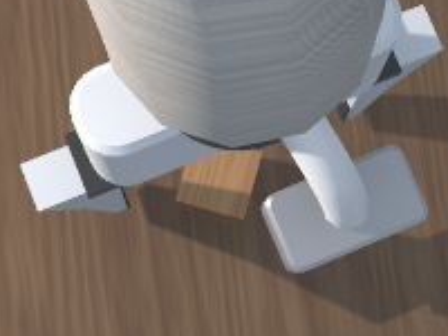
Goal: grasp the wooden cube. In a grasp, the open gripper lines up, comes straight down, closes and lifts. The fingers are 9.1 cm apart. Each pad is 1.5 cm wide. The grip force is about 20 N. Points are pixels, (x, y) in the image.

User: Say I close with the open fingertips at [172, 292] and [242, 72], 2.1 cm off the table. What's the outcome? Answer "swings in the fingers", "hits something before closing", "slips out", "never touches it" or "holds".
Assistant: holds
